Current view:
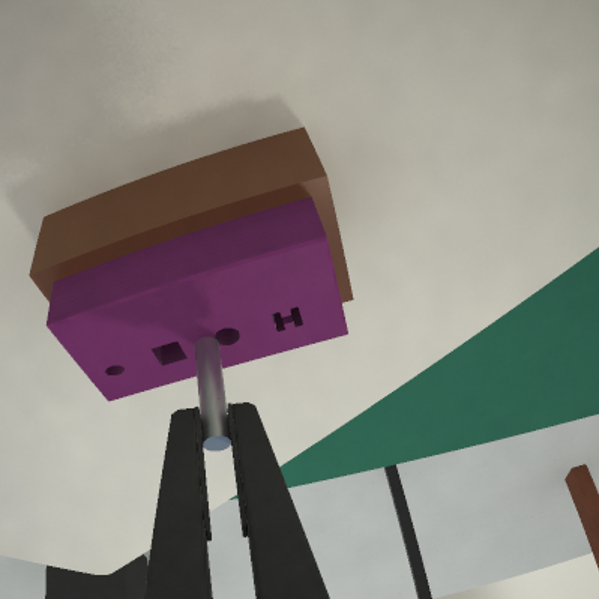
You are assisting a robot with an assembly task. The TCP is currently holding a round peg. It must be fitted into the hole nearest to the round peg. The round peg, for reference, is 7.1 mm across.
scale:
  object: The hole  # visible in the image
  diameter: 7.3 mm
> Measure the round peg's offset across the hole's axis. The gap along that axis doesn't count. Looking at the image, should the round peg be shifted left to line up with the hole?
No

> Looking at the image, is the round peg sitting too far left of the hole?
Yes
